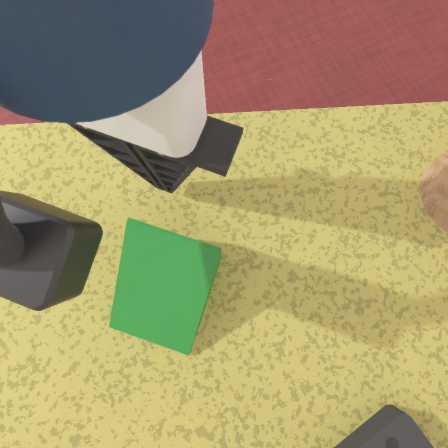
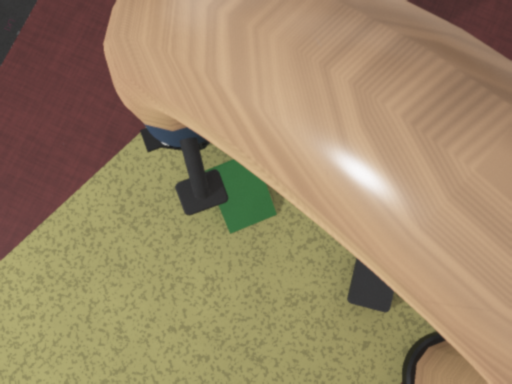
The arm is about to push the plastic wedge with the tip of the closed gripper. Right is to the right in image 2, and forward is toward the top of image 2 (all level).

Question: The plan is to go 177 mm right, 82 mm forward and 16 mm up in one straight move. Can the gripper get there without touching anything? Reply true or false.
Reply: true
